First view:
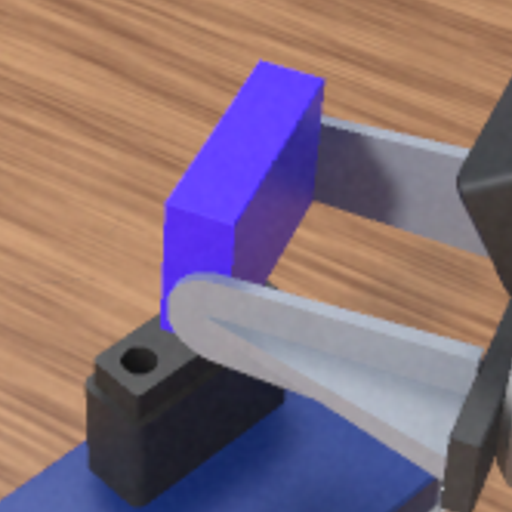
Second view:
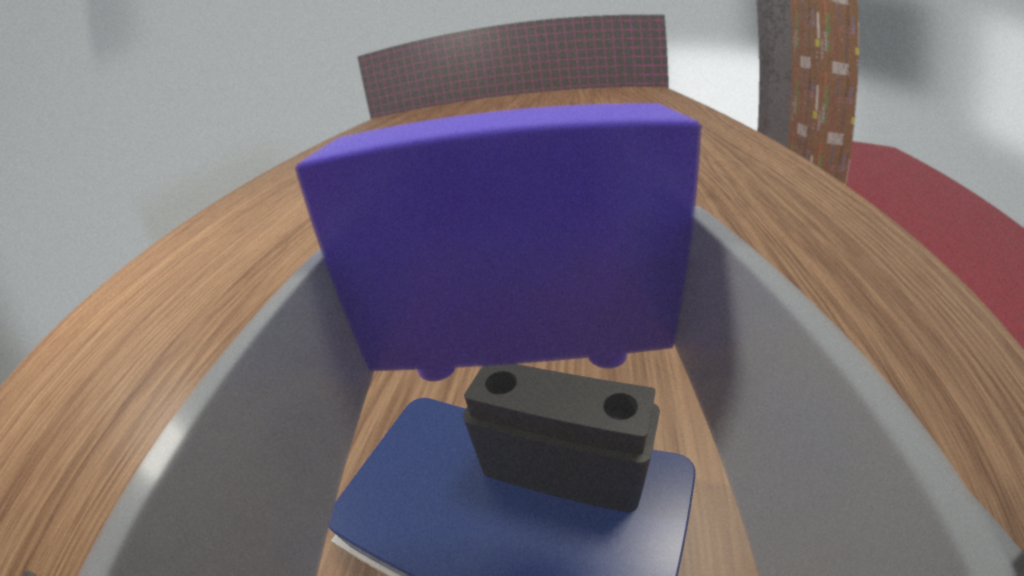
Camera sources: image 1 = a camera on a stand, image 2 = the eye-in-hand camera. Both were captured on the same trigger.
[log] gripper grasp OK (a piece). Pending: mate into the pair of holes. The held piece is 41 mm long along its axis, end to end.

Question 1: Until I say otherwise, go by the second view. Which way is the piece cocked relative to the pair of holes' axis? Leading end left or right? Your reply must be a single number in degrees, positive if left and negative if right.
1.8

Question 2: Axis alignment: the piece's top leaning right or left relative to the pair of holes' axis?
Right

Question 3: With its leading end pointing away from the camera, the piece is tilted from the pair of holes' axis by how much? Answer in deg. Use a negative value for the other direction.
0.8

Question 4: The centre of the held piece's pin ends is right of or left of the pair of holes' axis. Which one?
Left

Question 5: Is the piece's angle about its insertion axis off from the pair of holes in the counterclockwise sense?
Yes.

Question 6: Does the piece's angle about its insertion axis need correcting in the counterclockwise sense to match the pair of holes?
No.

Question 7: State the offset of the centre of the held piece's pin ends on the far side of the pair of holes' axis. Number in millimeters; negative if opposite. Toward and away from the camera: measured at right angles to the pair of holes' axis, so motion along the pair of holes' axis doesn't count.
-13

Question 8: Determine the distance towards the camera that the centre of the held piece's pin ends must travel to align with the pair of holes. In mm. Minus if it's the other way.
-13
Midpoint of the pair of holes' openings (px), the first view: [189, 325]
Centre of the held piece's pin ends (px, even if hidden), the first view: [236, 287]
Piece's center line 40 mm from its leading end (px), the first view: [247, 142]
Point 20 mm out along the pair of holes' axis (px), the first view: [191, 261]
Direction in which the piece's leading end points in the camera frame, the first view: [-0.01, 0.76, 0.65]
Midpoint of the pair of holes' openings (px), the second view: [558, 394]
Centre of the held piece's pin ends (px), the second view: [521, 364]
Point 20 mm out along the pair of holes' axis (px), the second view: [553, 330]
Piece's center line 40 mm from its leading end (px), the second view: [493, 128]
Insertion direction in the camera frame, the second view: [0.13, 0.83, 0.54]
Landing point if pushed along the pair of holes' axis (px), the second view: [534, 441]
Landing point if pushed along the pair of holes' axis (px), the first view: [233, 363]
